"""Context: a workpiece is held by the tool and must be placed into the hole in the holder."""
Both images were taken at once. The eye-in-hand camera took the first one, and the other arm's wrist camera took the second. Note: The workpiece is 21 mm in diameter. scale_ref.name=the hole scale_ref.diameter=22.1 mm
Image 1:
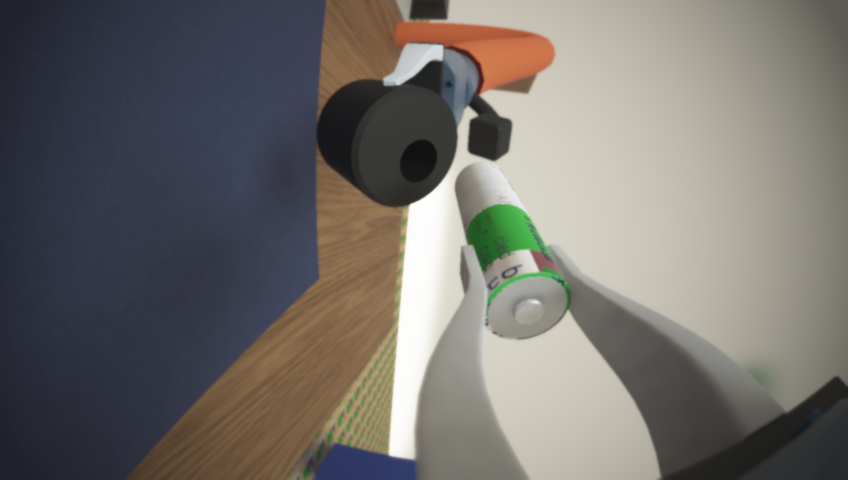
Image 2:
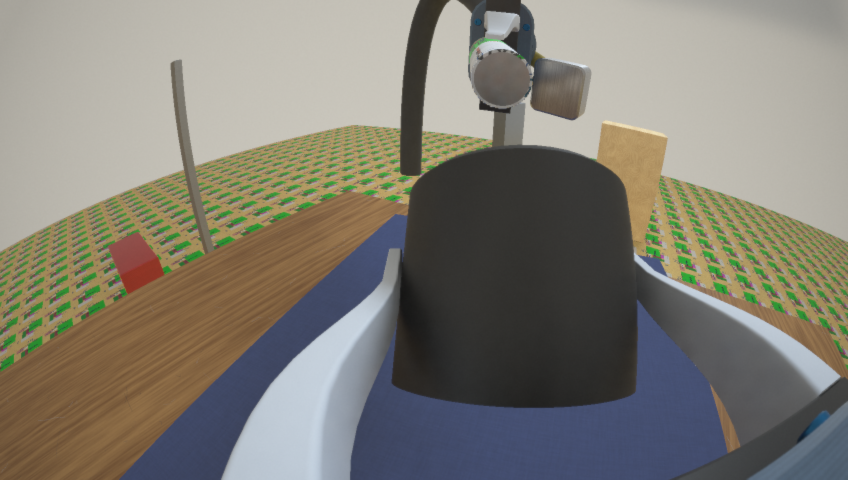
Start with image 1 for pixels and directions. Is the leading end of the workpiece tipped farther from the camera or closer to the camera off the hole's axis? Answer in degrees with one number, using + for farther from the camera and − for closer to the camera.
31
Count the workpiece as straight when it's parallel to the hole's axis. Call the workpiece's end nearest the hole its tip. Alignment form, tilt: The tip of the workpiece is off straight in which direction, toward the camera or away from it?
The tip is off straight by 31° away from the camera.
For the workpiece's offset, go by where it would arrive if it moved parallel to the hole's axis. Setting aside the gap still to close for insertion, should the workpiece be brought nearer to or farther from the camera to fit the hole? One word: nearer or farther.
farther
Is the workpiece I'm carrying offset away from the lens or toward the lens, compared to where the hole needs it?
It's offset toward the lens.
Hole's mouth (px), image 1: (419, 161)
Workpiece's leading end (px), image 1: (480, 186)
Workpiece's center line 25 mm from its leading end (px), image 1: (492, 215)
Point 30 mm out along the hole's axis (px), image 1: (459, 181)
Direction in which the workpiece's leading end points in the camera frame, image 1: [-0.01, -0.53, 0.85]
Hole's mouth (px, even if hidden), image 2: (498, 192)
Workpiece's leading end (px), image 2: (502, 79)
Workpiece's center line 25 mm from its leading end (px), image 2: (496, 68)
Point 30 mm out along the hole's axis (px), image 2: (496, 107)
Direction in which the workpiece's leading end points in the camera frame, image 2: [-0.12, 0.61, -0.78]
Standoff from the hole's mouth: 43 mm
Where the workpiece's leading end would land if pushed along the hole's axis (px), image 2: (507, 192)
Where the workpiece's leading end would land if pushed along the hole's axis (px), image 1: (419, 156)
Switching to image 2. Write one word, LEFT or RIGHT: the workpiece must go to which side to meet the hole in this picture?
LEFT
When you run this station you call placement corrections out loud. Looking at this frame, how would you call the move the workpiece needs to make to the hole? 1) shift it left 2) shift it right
1
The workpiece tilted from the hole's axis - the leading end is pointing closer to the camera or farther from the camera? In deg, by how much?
34° closer
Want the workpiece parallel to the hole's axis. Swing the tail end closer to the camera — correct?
Yes
